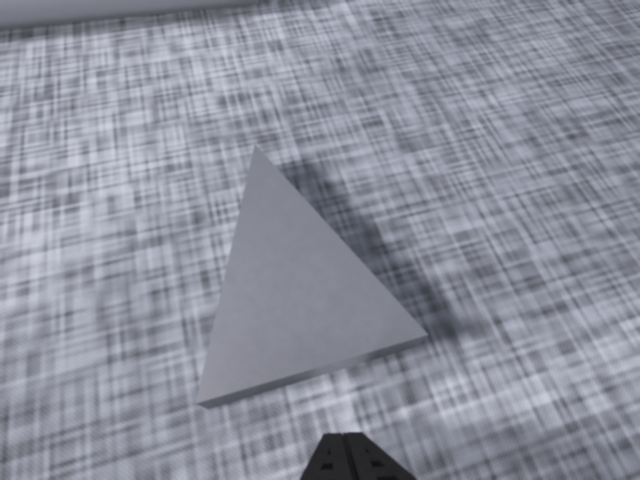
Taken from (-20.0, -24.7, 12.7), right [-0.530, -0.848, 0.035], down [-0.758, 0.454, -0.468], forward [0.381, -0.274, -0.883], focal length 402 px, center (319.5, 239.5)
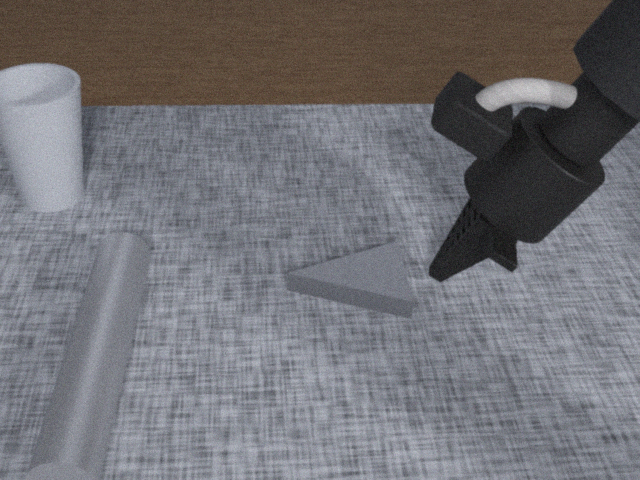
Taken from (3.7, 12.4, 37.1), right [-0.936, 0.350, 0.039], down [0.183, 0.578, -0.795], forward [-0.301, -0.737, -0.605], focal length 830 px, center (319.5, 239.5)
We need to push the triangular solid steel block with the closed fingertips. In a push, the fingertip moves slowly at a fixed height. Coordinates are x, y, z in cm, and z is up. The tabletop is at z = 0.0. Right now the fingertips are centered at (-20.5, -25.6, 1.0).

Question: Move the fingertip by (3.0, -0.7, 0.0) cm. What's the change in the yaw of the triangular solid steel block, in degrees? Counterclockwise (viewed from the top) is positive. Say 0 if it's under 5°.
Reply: 0

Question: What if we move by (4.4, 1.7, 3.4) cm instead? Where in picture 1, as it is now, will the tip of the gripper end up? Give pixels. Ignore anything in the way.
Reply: (177, 298)

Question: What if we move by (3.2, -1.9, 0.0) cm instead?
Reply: (338, 311)
